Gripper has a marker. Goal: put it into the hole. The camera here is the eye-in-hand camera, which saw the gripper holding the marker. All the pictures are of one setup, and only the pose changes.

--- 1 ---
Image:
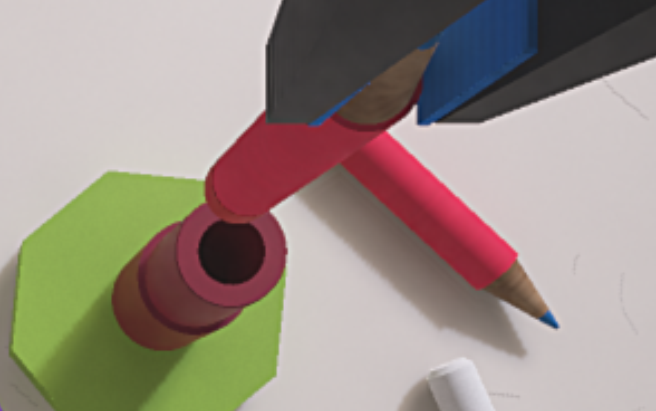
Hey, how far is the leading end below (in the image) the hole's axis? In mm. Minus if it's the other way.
-8

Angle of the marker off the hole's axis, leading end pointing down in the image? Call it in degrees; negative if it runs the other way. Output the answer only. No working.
-4

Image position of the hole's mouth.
(231, 251)

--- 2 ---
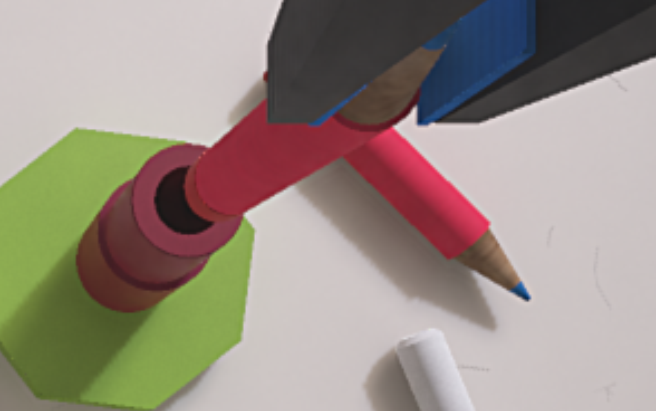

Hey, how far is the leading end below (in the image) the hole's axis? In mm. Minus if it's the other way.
2

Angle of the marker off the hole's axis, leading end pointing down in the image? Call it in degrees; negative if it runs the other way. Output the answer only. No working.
-4

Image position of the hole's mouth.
(188, 200)

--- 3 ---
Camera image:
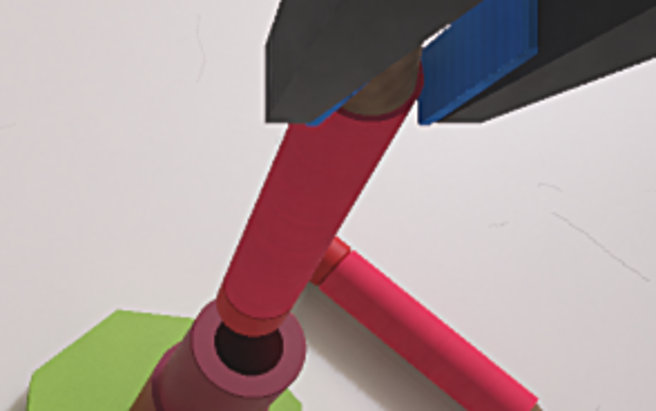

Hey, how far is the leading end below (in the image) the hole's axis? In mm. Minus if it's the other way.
0

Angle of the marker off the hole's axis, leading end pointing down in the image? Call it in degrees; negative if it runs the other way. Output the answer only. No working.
0

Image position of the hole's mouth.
(248, 343)

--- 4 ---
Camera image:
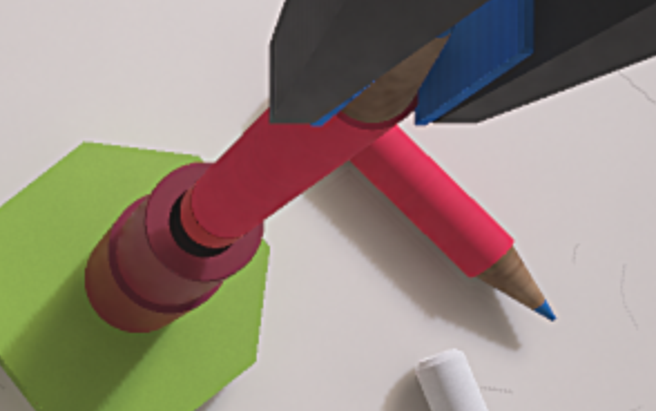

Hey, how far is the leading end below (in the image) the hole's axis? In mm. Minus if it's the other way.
0

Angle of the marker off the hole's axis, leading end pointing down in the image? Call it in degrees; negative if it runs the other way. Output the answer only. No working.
0

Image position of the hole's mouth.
(205, 221)

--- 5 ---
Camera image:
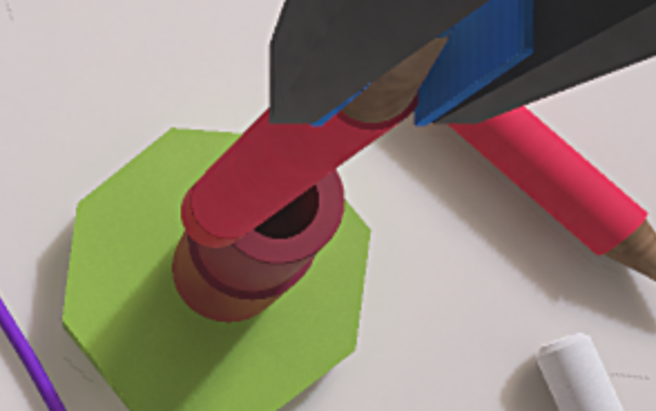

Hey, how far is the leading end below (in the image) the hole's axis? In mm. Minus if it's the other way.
2

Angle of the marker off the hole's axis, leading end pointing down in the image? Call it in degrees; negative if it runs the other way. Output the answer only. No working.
0

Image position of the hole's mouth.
(280, 201)

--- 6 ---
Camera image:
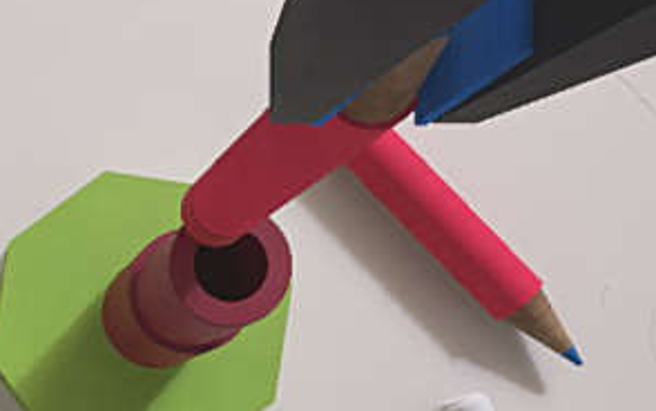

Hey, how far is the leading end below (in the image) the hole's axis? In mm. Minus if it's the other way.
-11

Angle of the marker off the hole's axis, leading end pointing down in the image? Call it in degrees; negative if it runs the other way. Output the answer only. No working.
0

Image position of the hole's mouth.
(231, 265)

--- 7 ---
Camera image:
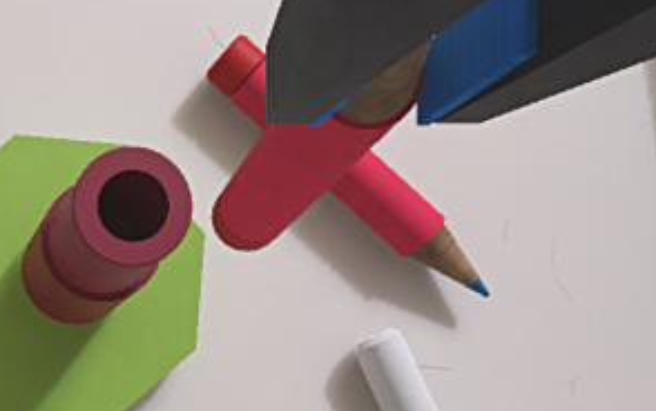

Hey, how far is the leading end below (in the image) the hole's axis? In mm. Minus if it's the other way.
4

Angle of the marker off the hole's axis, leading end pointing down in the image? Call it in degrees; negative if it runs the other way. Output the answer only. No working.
0

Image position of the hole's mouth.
(133, 205)

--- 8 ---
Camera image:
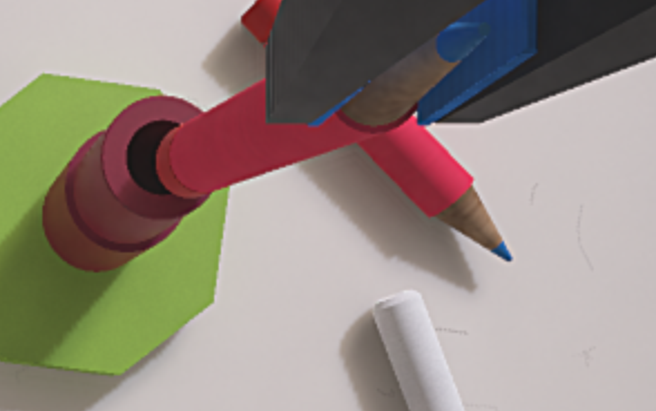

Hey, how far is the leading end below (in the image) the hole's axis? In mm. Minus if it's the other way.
2

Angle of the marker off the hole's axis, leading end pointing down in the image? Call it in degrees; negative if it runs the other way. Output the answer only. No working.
-5

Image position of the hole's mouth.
(162, 157)
